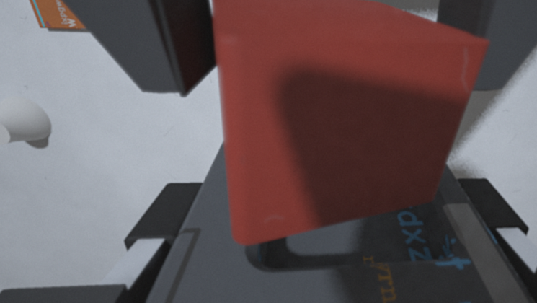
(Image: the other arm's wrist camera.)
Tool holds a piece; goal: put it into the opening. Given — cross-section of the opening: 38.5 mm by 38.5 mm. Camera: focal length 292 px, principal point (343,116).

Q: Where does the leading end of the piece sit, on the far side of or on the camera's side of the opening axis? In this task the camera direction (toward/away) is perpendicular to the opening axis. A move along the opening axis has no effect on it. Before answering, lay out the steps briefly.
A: Leading end at (317,155), opening at (349,184)
Gap along the axis ≈ 11.4 mm
Pushed straight in, it lands at (317,197)
Its miss has a component of 13.5 px towards the camera
Scale that way ≈ 3.03 px/mm
Offset = 13.5 / 3.03 = 4.5 mm
=> Camera's side
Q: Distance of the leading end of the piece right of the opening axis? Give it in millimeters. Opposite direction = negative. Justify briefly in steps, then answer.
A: Leading end at (317,155), opening at (349,184)
Gap along the axis ≈ 11.4 mm
Pushed straight in, it lands at (317,197)
Its miss has a component of 31.3 px left
Scale that way ≈ 4.31 px/mm
Offset = 31.3 / 4.31 = 7.3 mm
=> -7.3
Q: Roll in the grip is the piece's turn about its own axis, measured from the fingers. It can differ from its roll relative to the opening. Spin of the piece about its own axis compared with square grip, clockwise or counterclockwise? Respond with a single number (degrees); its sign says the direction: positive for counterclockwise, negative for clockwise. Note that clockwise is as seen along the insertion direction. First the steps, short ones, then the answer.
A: Across its leading end, its midline runs from (225,168) to (390,145)
Square in the fingers, that would run from (229,149) to (400,161)
So it's rolled about 19° counterclockwise
=> 19
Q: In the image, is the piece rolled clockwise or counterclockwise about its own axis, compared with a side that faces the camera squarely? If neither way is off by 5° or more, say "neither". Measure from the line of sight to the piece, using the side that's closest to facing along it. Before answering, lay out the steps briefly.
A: Across its leading end, its midline runs from (225,168) to (390,145)
Square to the camera, that would run from (230,148) to (401,163)
So it's rolled about 21° counterclockwise
=> Counterclockwise
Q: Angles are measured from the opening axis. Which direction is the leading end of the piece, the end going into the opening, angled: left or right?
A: left
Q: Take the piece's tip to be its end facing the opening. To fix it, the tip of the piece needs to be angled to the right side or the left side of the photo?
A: It needs to be angled to the right side.
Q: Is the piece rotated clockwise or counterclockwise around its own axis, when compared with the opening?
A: Counterclockwise
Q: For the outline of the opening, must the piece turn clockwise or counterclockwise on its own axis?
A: Clockwise
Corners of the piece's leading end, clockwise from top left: (221,121), (358,110), (439,199), (233,249)
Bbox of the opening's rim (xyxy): [252, 139, 461, 263]
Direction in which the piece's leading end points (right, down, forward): [-0.12, 0.88, 0.47]
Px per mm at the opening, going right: 4.2
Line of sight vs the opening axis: 48°
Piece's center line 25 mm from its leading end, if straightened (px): (318,33)
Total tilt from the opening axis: 4°
